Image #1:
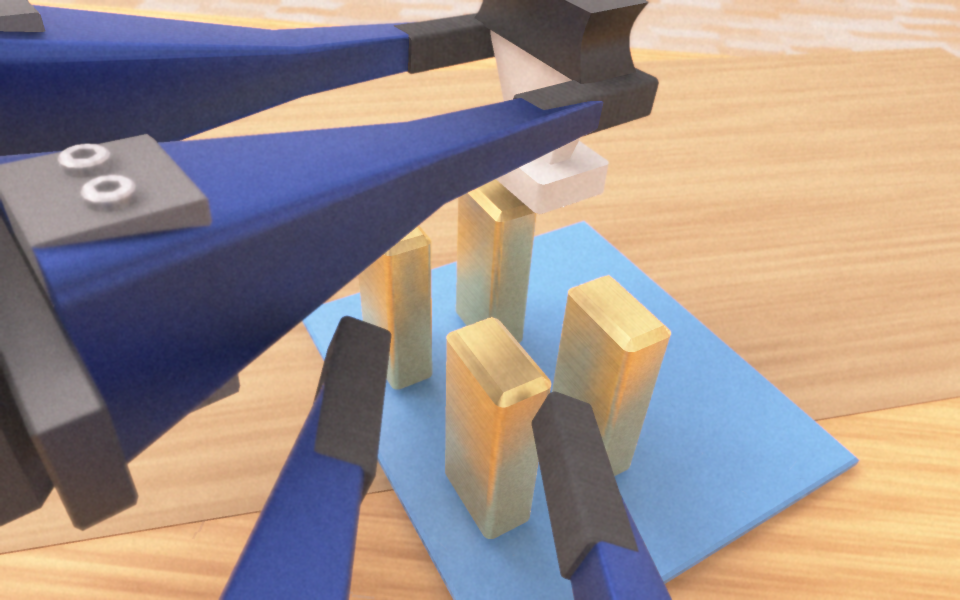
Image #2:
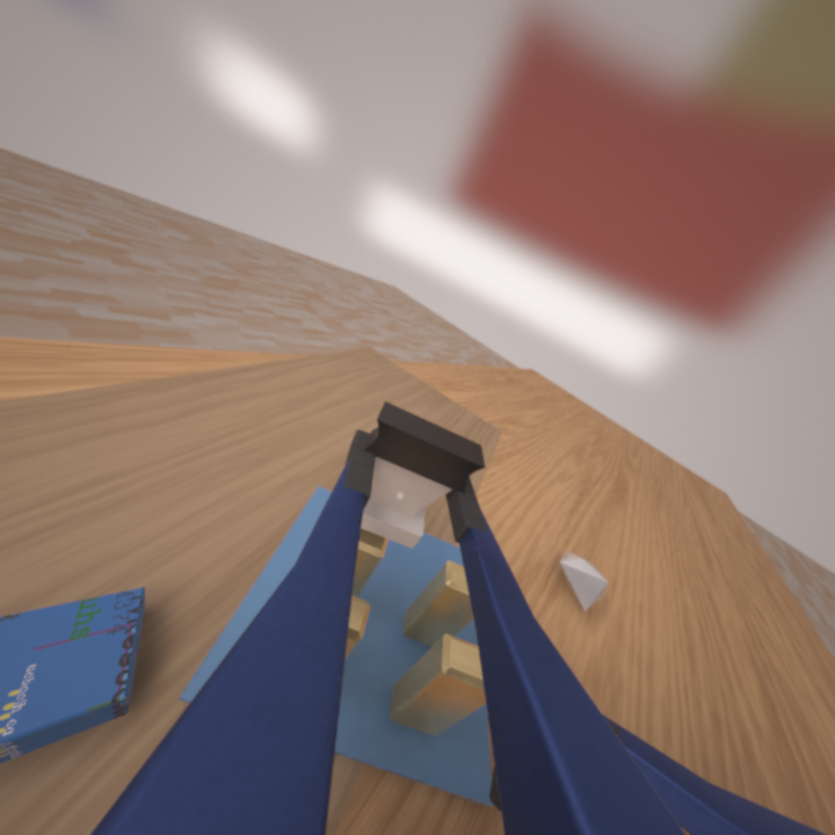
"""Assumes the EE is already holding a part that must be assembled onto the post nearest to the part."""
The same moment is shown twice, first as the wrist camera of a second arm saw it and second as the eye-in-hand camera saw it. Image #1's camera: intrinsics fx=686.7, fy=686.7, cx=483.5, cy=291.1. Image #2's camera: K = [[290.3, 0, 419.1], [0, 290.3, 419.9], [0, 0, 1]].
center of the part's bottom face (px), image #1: [536, 175]
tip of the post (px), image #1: [497, 189]
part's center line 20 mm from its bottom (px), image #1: [543, 102]
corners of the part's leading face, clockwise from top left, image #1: [470, 157], [534, 139], [605, 193], [537, 216]
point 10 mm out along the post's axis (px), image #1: [499, 155]
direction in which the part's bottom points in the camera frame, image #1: [-0.04, 0.76, 0.65]
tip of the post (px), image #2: [364, 533]
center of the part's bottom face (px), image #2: [384, 516]
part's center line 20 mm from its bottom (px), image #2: [402, 486]
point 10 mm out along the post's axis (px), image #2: [372, 518]
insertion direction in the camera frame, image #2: [-0.42, 0.78, 0.46]
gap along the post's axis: 5 mm
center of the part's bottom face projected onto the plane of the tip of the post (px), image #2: [380, 524]
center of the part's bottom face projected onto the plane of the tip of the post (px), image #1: [534, 192]
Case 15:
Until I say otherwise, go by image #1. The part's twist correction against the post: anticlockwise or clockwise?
The twist correction is clockwise.
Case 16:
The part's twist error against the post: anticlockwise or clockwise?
The twist error is anticlockwise.
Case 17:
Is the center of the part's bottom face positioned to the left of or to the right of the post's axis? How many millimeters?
10 mm right
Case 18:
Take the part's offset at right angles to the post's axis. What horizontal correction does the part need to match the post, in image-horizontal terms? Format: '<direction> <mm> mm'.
left 10 mm
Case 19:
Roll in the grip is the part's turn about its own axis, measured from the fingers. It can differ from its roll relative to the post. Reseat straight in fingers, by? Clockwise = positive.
-8°
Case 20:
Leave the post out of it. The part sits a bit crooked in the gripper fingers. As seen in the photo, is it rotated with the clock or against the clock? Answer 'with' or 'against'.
with
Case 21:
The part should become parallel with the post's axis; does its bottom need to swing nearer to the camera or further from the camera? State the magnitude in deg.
0°
